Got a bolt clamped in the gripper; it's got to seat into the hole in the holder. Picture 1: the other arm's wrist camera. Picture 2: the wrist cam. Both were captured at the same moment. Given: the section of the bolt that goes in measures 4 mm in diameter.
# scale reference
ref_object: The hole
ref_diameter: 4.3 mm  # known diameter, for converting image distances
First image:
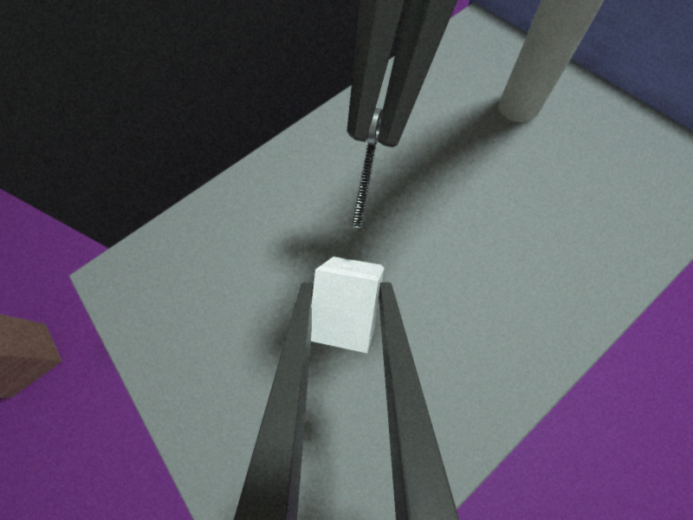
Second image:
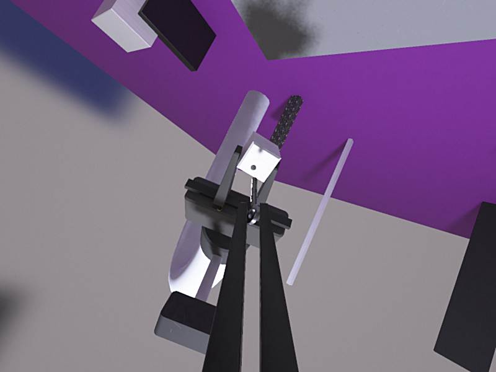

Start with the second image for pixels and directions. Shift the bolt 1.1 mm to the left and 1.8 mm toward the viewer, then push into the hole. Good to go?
No. Swing the bolt's back end 9 deg toward the viewer, pivoting on its tip. Then make that move, and slide it straight in.

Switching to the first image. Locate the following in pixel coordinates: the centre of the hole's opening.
[346, 267]

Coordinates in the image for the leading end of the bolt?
[356, 226]

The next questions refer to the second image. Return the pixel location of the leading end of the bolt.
[254, 179]

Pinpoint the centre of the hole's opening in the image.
[253, 167]

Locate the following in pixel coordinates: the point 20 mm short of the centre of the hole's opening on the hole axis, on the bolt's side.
[253, 178]

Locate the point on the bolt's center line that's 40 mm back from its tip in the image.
[253, 219]

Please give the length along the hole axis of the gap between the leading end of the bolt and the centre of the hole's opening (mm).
16.7 mm

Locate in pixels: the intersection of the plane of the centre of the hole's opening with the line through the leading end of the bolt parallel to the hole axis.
[254, 169]

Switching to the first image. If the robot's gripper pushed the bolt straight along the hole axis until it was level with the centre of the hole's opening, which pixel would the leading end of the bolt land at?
[350, 268]

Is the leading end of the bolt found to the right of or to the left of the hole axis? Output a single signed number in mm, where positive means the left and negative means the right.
-1.6

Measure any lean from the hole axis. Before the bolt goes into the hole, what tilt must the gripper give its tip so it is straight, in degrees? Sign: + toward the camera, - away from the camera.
+8°
